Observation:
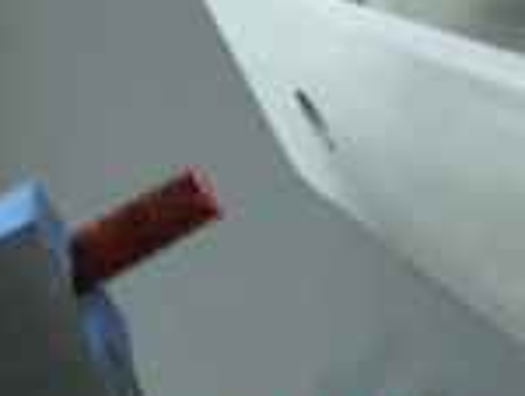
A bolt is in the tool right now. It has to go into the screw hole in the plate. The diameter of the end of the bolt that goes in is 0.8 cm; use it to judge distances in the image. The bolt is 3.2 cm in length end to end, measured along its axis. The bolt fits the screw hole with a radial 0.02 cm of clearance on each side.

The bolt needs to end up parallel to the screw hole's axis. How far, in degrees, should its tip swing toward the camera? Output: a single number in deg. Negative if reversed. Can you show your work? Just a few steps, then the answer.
If it were straight, the bolt would be seen about 85° from end-on
It's seen about 93° from end-on
Its tail end leans 93 - 85 = 8° away from the camera, so its tip points toward the camera
Answer: -8
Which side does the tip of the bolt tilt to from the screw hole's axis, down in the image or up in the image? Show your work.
Tip at (209, 190)
10 mm back along its center line: (136, 231)
If it were straight, that would be at (137, 235)
The difference has a component of 3.6 px up in the image
At about 8.39 px/mm, that's 3.6 / 8.39 = 0.4 mm
Its tail end leans asin(0.4 / 10) = 2° that way, so its tip points down in the image
Answer: down
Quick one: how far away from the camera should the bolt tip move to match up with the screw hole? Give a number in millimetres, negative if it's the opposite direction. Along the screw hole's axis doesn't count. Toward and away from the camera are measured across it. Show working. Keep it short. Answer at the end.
Tip at (209, 190), screw hole at (315, 120)
Gap along the axis ≈ 13.9 mm
Pushed straight in, it lands at (311, 127)
Its miss has a component of 7.3 px away from the camera
Scale that way ≈ 1.74 px/mm
Offset = 7.3 / 1.74 = 4.2 mm
Answer: -4.2
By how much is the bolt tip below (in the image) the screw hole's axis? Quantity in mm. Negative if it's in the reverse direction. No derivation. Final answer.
0.4
